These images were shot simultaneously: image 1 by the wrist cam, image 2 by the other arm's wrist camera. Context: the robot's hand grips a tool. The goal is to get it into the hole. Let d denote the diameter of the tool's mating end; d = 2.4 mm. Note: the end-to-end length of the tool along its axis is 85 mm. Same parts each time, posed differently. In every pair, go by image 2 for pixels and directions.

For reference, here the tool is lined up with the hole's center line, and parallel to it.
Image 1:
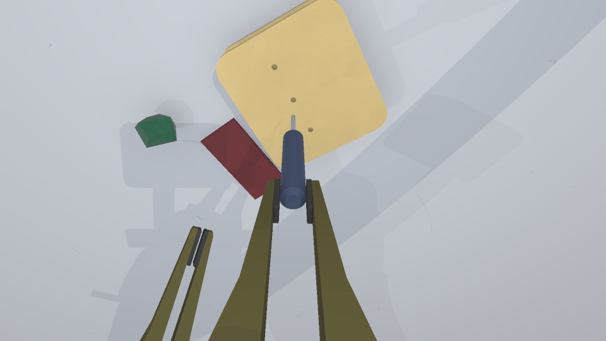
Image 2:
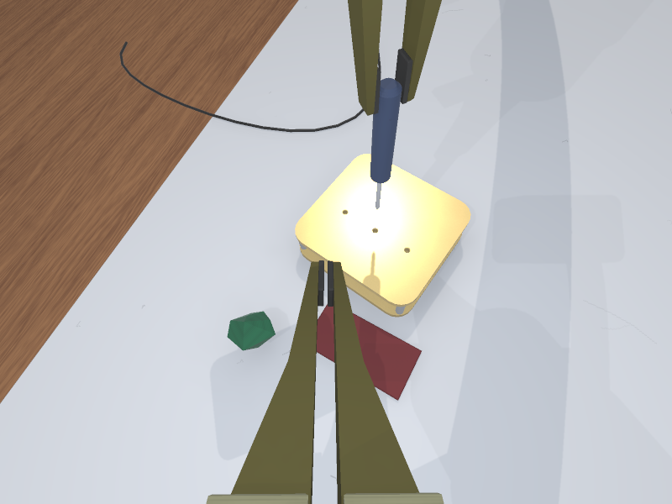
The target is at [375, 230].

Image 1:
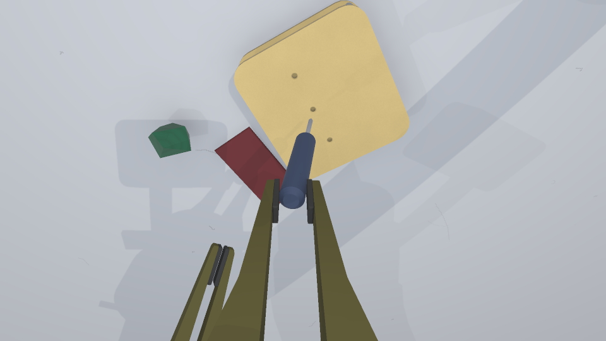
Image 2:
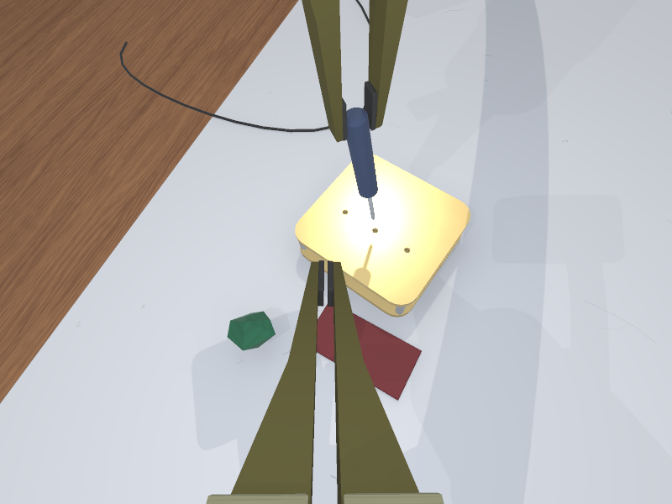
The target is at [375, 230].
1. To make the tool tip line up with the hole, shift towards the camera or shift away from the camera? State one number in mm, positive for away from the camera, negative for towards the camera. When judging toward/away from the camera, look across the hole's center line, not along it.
0.8
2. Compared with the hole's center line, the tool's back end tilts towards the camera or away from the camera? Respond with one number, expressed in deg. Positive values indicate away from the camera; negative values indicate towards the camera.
-2
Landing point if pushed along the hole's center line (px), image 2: [372, 231]
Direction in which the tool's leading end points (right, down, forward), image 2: [0.18, 0.41, 0.89]

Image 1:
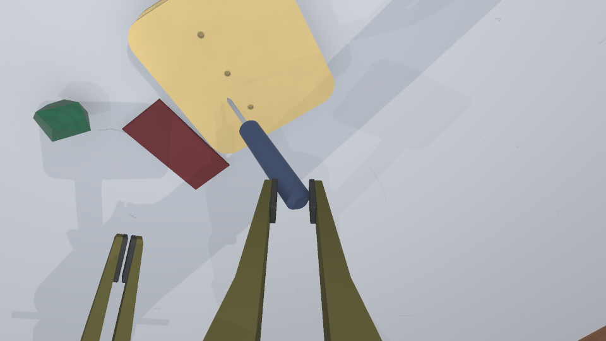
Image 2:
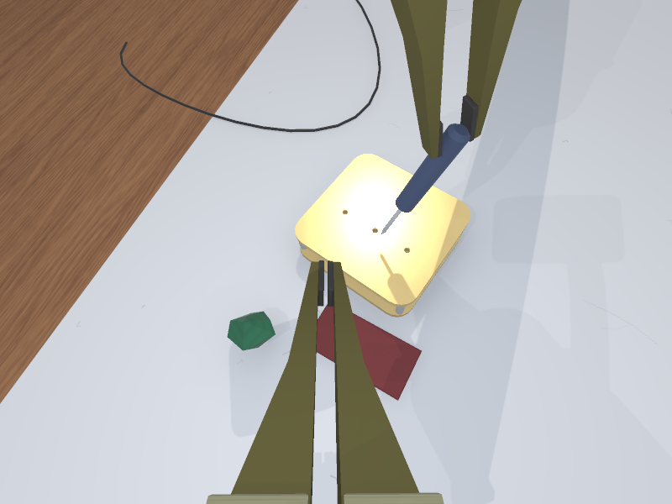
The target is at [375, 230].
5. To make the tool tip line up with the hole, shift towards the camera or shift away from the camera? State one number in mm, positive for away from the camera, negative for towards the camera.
8.4
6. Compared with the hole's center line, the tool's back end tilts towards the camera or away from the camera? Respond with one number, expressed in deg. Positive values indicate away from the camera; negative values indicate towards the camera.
4
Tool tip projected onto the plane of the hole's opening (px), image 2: [380, 243]
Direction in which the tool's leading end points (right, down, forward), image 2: [-0.26, 0.44, 0.86]
